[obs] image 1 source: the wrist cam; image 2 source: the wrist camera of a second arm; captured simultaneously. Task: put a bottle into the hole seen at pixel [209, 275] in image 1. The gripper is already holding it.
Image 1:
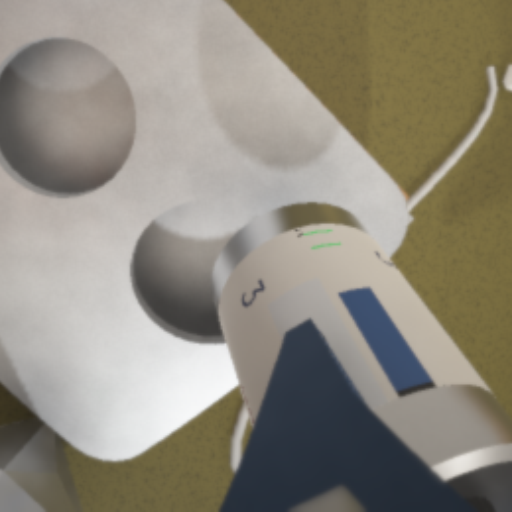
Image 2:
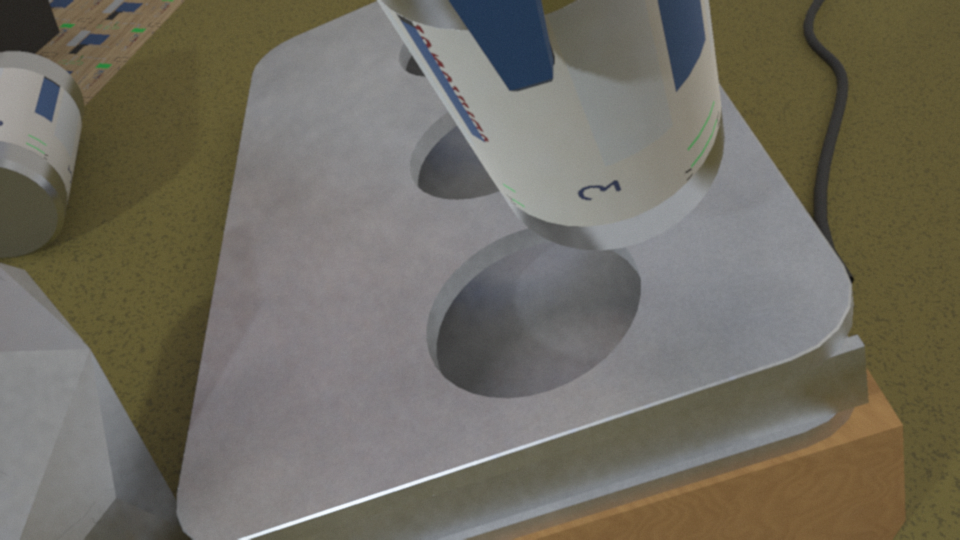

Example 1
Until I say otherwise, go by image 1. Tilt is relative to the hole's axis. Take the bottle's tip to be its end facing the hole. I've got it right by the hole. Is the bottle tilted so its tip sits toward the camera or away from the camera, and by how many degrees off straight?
Tip toward the camera, 17°

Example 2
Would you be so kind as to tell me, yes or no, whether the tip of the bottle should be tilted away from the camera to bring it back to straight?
Yes

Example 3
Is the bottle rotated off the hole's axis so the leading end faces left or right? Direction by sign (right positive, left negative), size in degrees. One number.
-11

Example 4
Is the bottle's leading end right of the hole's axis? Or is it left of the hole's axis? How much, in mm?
23.7 mm right

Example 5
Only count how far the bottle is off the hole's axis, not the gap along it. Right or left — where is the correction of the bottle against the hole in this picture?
Left

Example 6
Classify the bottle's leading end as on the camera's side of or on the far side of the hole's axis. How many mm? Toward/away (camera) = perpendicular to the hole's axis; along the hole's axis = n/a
14.7 mm to the camera's side

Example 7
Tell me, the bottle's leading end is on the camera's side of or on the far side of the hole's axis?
Camera's side
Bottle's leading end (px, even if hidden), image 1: [292, 269]
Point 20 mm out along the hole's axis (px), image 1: [206, 300]
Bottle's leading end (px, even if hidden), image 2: [608, 152]
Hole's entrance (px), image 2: [529, 303]
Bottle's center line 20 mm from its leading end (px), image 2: [586, 92]
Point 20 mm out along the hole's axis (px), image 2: [499, 244]
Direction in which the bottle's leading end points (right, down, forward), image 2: [0.33, 0.39, 0.86]
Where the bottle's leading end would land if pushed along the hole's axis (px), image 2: [649, 275]
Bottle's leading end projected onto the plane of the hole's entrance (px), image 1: [282, 229]
